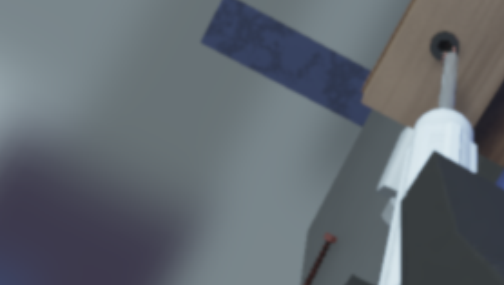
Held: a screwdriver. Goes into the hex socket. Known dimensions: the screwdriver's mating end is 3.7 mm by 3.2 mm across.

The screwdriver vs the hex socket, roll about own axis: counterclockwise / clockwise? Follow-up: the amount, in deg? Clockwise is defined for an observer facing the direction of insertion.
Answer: Can't tell exactly from this view: probably between 29° clockwise and 5° counterclockwise. A closer look or another angle would help.
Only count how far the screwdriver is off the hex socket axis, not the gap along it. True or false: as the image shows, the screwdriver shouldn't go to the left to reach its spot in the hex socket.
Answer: False
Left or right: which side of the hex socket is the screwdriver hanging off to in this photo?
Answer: right
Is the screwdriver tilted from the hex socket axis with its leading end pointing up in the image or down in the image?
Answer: Up
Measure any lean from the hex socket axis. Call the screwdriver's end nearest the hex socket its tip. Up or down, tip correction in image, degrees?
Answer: Down 4°
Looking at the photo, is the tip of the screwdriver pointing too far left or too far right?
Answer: It's pointing too far right.
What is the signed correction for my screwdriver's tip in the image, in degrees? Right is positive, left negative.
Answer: -4°
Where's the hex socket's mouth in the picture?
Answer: (444, 47)
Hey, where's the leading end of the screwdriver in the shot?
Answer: (451, 57)
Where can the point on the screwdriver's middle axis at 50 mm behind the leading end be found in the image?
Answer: (443, 136)
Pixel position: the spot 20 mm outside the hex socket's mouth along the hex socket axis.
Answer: (446, 66)
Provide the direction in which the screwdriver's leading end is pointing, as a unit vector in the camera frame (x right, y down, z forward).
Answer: [0.09, -0.42, 0.90]
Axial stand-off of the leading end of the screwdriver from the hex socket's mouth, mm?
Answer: Hard to tell when looking along the axis: about 3 to 25 mm. A side view would help.
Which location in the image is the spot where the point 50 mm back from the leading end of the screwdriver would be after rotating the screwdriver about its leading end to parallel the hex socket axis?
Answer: (459, 120)
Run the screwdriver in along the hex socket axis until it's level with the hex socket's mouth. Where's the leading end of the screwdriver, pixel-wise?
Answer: (450, 50)
